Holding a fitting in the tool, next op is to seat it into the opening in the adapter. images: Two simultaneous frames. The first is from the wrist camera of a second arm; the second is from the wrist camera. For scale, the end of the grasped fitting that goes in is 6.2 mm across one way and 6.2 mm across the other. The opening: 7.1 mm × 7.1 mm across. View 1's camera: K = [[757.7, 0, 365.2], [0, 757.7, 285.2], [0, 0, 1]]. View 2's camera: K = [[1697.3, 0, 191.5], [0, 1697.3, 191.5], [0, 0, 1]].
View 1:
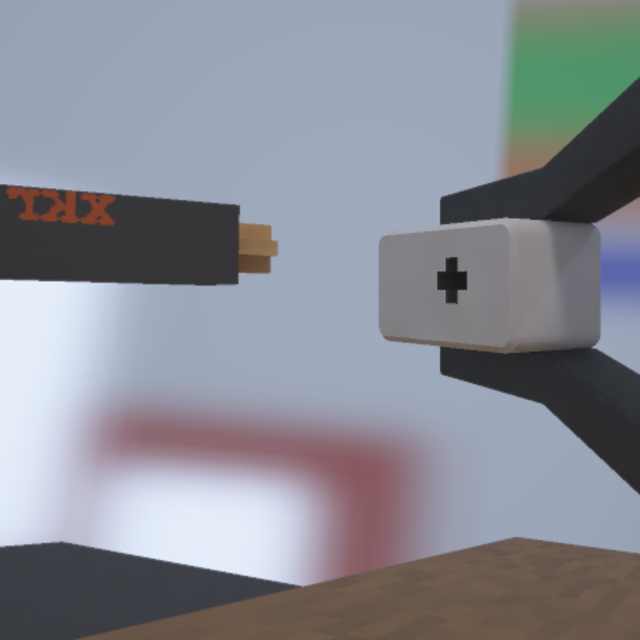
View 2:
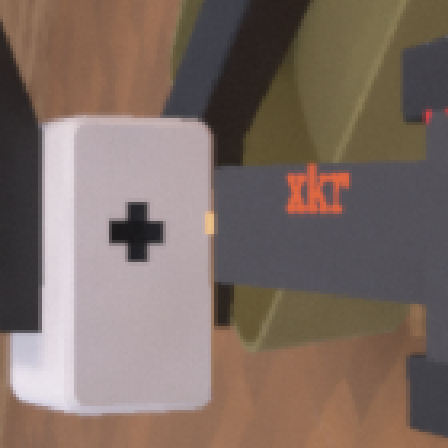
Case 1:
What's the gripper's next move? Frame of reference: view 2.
Move the fitting 1 mm down in the image and 4 mm farther from the camera. Then slide it straight in.
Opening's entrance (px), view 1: [451, 280]
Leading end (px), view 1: [268, 249]
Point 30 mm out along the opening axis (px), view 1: [275, 279]
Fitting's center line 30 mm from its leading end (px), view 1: [15, 235]
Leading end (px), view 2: [231, 223]
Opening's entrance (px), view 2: [137, 232]
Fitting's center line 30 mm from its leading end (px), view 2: [390, 228]
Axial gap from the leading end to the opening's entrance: 31 mm
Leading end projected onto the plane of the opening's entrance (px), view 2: [106, 227]
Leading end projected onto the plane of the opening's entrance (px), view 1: [454, 255]

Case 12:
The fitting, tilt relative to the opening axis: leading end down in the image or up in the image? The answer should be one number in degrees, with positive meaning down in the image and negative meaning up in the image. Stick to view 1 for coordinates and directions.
1

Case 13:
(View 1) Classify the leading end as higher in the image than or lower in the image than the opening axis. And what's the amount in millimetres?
Higher, 4 mm

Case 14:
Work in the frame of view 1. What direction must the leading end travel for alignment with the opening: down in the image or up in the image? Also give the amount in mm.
Down, 4 mm
